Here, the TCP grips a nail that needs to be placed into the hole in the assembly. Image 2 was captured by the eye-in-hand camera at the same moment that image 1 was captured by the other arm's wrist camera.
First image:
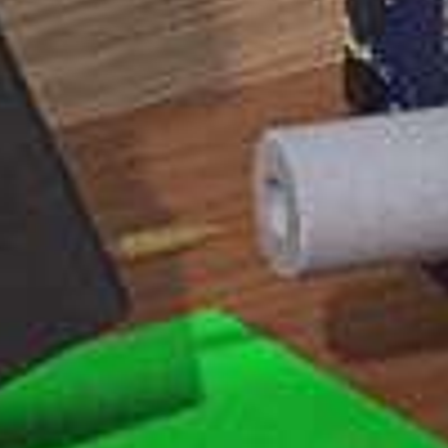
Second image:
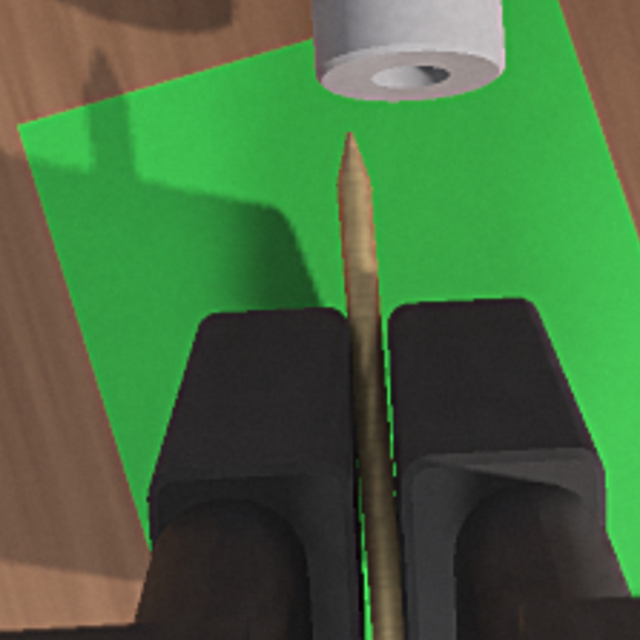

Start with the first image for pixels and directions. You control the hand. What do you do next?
Tilt the nail's tail end 4° toward the top of the picture, pivoting on its tip. Shift the nail 1.1 mm toward the top of the picture and 4.9 mm to the near side. Then guide it straight in.
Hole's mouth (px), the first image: (276, 206)
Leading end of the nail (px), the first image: (228, 228)
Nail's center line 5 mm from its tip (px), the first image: (171, 240)
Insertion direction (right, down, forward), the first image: [0.94, -0.12, 0.31]
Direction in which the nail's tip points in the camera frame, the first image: [0.93, -0.19, 0.31]
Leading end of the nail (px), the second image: (349, 131)
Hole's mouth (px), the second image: (410, 77)
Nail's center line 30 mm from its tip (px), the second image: (385, 583)
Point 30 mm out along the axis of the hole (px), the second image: (439, 534)
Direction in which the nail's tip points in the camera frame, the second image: [-0.08, -1.00, 0.06]
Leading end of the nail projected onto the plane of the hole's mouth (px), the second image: (347, 91)
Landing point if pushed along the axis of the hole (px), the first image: (260, 223)
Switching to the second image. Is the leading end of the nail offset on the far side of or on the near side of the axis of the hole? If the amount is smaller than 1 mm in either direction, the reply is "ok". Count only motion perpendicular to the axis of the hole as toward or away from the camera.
Far side
